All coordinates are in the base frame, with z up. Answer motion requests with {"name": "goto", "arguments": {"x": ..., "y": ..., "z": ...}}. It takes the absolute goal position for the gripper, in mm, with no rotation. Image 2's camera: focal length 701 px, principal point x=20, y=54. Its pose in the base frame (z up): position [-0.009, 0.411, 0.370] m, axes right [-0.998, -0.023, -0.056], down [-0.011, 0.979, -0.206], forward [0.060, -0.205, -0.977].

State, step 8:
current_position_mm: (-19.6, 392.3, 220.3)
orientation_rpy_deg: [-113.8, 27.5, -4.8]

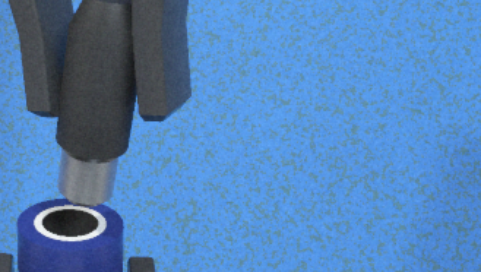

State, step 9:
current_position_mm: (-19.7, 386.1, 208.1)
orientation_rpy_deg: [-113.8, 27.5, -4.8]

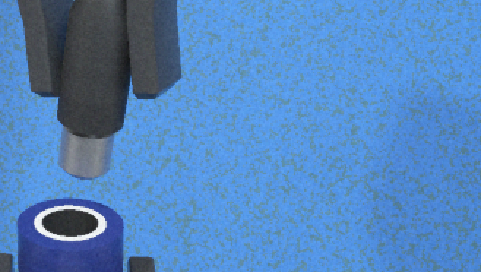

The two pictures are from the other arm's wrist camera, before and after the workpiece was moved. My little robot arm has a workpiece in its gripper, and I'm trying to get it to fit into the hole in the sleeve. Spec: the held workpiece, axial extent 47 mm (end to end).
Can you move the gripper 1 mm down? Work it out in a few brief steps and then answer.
Now at (-19.7, 386.1, 208.1)
Move by (0.0, 0.0, -1.0)
x: -19.7 + 0.0 = -19.7
y: 386.1 + 0.0 = 386.1
z: 208.1 - 1.0 = 207.1
=> {"name": "goto", "arguments": {"x": -19.7, "y": 386.1, "z": 207.1}}

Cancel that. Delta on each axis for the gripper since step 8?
(-0.1, -6.2, -12.2)
